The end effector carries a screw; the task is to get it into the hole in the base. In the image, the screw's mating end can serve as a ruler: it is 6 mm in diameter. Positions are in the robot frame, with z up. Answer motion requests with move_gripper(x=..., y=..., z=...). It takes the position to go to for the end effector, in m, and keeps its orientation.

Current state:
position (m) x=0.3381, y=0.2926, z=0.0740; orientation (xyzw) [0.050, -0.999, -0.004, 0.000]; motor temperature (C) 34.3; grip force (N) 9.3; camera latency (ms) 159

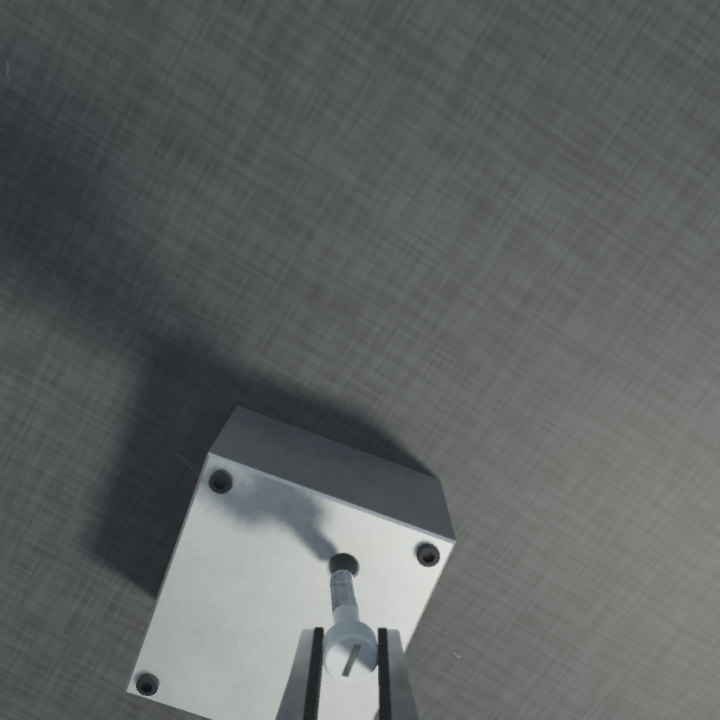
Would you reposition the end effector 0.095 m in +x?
move_gripper(x=0.4331, y=0.2926, z=0.0740)
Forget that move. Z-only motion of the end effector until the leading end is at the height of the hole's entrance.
move_gripper(x=0.3381, y=0.2926, z=0.0676)
